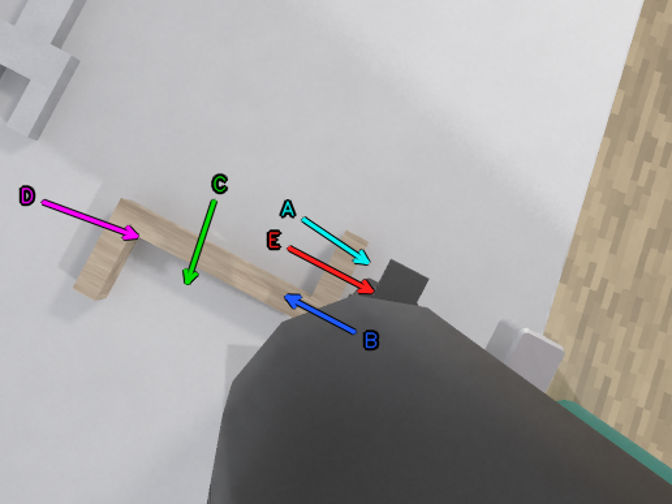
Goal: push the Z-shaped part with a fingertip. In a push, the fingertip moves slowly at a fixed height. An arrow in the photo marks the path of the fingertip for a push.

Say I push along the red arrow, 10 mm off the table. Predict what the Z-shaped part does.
It slides, and turns clockwise by about 5° (seen from above).
